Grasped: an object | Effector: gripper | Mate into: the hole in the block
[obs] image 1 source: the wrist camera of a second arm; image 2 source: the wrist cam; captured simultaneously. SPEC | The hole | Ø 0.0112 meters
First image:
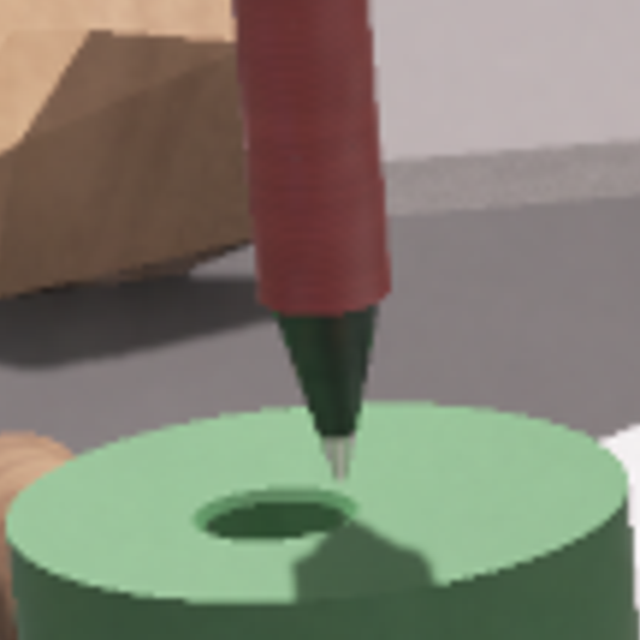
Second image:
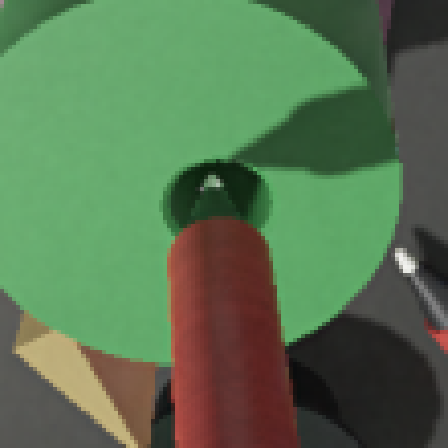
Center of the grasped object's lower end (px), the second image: (211, 179)
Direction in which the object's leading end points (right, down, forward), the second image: [-0.07, -0.56, 0.82]
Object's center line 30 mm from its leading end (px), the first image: (308, 99)
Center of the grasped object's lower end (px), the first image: (340, 478)
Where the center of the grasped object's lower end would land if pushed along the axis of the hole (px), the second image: (212, 166)
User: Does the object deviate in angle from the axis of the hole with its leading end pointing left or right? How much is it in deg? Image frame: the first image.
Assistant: 0°
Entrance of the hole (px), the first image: (274, 513)
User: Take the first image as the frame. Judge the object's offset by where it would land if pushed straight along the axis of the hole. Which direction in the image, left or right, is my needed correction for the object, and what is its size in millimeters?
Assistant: Left, 5.3 mm
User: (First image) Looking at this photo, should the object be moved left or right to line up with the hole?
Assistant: It should be moved left.
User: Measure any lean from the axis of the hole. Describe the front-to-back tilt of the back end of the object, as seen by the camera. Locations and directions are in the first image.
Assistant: Leaning toward the camera
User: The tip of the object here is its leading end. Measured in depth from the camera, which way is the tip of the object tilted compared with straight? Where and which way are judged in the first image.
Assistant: Away from the camera
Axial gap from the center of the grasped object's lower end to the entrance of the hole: 2.6 mm
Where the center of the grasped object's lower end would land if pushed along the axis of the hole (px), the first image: (343, 510)
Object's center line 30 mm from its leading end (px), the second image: (229, 358)
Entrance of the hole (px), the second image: (220, 207)
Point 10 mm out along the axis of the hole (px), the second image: (217, 262)
